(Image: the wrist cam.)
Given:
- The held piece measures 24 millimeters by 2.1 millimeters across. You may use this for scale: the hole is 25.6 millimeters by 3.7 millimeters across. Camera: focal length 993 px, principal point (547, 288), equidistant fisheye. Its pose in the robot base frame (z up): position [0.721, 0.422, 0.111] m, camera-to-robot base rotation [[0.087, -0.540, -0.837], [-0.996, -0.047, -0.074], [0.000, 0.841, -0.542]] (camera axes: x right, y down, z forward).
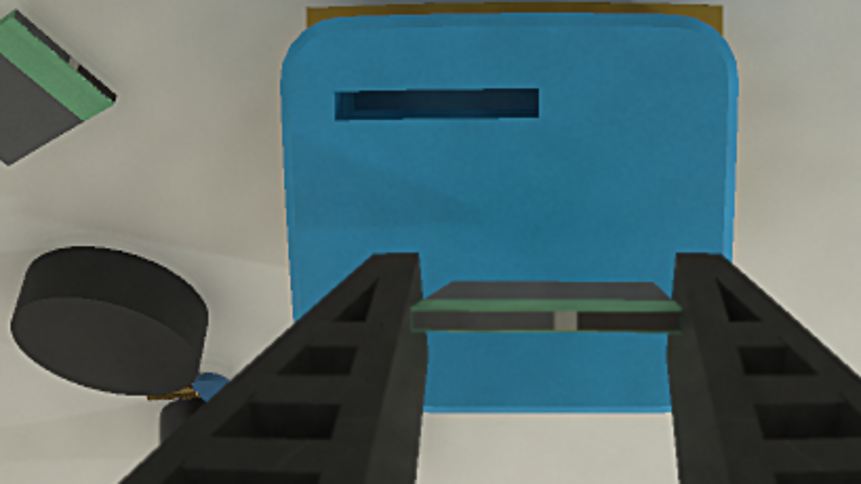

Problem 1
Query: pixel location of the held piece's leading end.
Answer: (552, 290)

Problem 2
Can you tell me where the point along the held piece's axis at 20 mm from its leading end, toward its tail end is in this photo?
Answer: (548, 307)

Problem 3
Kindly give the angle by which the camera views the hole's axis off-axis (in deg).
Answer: 8

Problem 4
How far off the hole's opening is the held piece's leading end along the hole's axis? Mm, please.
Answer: Hard to tell from nearly end-on: roughly 5 to 19 mm. A look from the side would settle it.

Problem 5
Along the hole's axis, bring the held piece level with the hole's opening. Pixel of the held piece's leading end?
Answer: (552, 272)

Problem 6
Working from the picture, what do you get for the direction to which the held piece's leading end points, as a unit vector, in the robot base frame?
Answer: [-0.79, -0.09, -0.61]

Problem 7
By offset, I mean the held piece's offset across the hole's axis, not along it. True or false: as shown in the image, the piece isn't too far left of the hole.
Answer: True

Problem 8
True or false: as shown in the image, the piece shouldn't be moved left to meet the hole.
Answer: False

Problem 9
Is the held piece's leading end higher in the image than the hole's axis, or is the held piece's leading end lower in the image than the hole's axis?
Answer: lower

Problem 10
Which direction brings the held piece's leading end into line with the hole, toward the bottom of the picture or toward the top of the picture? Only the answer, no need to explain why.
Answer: up

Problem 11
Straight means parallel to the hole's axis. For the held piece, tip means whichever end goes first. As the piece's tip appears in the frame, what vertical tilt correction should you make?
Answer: Tip tilted up

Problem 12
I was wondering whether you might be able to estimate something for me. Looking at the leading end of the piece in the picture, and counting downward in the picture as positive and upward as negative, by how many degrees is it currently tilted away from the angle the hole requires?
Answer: +11°

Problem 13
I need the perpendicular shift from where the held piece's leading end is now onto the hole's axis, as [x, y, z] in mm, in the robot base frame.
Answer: [14.8, 15.8, -14.3]

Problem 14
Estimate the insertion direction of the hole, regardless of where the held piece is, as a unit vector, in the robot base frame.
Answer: [-0.66, -0.06, -0.75]

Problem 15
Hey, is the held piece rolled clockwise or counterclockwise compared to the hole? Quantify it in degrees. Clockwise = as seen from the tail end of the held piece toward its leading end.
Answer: 0°

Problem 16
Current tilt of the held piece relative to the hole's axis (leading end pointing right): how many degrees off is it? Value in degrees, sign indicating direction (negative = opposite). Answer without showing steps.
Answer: 1

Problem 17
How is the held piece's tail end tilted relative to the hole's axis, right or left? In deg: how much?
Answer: 1° left
